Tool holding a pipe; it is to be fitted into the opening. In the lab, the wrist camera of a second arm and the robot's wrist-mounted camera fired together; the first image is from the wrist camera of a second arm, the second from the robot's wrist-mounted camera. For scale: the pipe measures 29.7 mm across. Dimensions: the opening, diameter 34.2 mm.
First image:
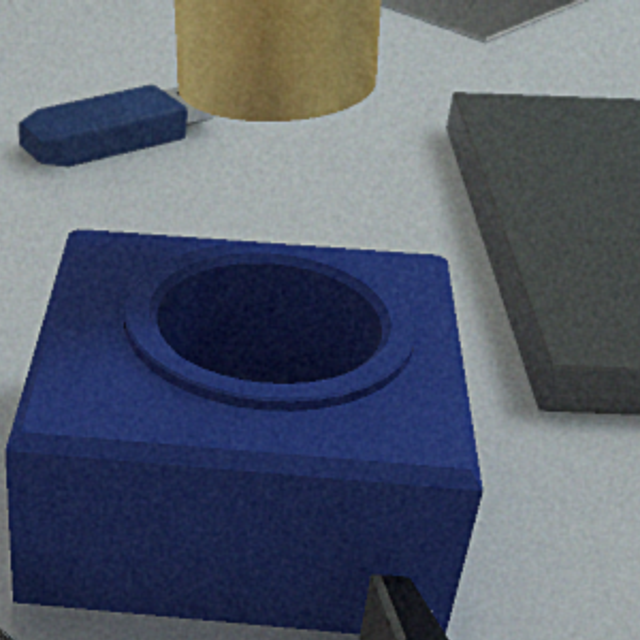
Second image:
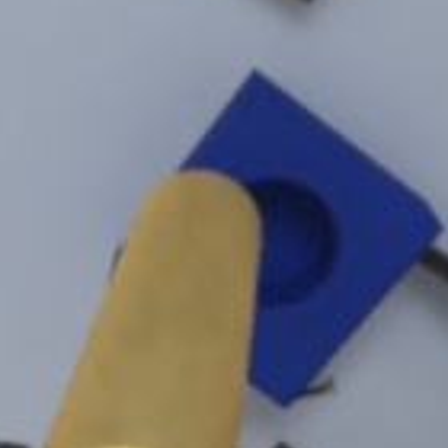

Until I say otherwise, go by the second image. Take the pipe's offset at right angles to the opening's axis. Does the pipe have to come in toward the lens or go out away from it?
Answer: out
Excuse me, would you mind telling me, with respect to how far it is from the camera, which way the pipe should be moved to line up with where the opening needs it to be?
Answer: Farther from the camera
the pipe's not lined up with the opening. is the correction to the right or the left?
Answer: to the right
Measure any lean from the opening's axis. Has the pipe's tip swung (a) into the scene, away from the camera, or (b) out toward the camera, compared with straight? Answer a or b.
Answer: b
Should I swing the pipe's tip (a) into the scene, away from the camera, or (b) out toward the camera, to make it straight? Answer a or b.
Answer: a
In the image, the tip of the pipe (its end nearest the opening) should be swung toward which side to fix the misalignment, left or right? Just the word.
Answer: left
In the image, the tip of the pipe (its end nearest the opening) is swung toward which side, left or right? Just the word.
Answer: right
